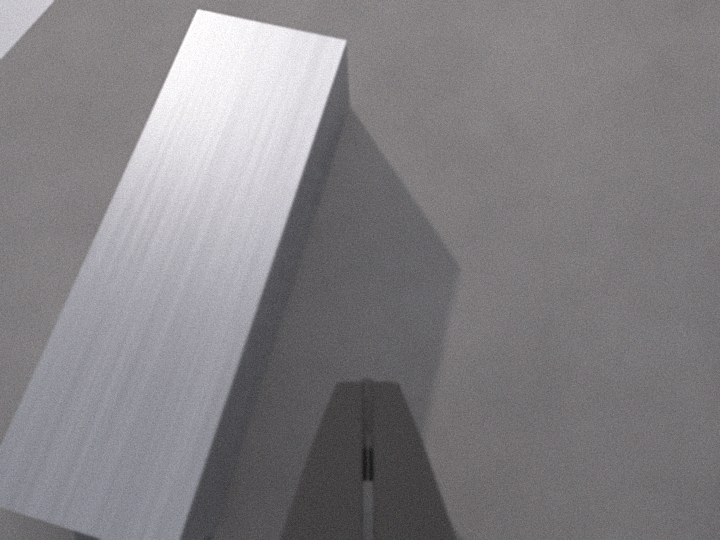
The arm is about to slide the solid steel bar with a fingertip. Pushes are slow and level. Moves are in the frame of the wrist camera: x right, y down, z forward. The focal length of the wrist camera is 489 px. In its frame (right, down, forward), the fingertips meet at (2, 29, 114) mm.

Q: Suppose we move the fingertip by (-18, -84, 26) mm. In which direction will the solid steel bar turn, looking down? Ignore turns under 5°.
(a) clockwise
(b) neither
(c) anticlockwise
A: c

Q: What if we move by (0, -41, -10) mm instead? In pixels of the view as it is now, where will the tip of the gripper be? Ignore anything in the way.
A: (368, 213)
